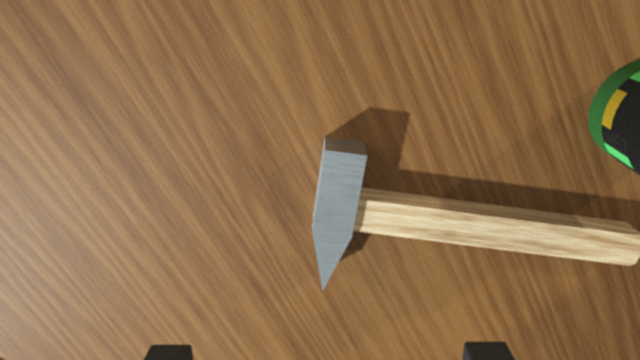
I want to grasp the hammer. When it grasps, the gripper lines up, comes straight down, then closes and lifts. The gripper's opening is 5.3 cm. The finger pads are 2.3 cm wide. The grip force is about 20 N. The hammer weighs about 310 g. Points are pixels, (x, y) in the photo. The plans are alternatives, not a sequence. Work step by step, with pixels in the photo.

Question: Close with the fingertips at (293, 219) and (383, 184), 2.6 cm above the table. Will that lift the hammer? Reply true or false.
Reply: Way in: clear.
Between the pads: nothing. They close 0.4 cm short of it.
Answer: false

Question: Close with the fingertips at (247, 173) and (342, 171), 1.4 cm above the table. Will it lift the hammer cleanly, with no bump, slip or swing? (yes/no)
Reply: Way in: a finger hits the hammer at (344, 157).
Answer: no

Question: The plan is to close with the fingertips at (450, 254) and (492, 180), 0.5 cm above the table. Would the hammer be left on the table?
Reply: Way in: clear.
The fingers overlap it by 1.2 cm from their tips.
Width at the pads: 2.5 cm
Once gripped, the pads press on it head-on.
Weight: about 310 g
Center of mass: (354, 206), 7.1 cm horizontally from the middle of where it's gripped
The pads can hold that.
Answer: No

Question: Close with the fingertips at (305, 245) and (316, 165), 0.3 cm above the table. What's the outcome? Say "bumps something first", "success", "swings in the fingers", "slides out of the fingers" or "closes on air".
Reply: Way in: a finger hits the hammer at (323, 264).
Answer: bumps something first
